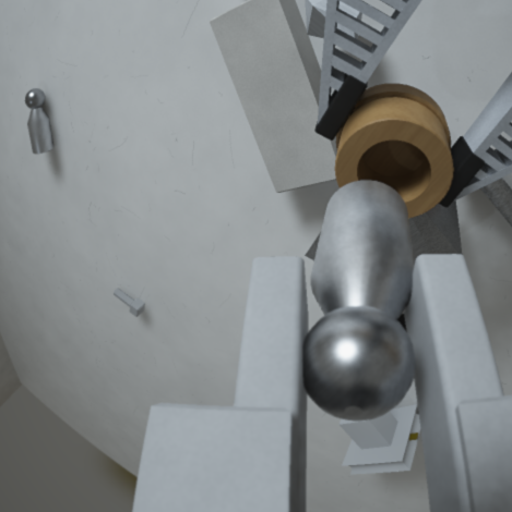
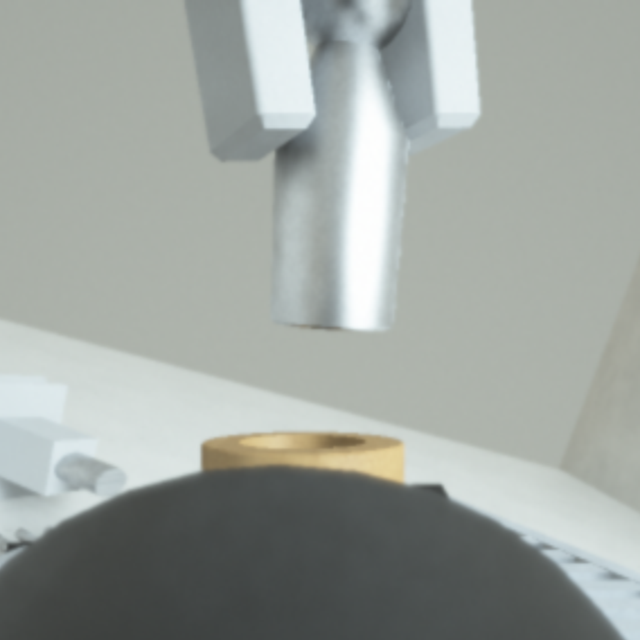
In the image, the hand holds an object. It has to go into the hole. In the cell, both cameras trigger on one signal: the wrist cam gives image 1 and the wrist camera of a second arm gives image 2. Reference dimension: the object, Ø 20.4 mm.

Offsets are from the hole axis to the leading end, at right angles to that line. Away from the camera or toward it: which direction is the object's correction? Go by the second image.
Toward the camera.
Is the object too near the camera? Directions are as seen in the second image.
No
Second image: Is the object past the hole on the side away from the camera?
Yes
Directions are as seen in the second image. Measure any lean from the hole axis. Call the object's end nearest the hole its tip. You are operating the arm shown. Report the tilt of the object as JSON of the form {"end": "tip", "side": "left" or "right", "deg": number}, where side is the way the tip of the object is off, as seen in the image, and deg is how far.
{"end": "tip", "side": "left", "deg": 3}
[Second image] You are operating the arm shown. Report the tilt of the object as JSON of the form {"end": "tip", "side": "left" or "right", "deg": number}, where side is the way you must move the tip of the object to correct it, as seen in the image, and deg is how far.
{"end": "tip", "side": "right", "deg": 3}
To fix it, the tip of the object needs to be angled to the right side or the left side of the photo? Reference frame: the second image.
It needs to be angled to the right side.
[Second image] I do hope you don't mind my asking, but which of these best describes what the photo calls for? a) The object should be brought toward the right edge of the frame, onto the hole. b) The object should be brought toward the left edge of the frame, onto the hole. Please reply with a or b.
b
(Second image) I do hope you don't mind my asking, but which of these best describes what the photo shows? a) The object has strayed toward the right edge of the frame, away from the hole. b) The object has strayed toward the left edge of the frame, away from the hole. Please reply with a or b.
a
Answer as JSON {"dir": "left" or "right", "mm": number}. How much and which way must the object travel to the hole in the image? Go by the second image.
{"dir": "left", "mm": 5}
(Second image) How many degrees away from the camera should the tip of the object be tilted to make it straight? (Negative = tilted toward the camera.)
-7°
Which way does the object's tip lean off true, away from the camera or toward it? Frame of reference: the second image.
Away
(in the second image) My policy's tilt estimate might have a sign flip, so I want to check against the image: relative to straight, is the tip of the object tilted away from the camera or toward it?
The tip is tilted away from the camera.
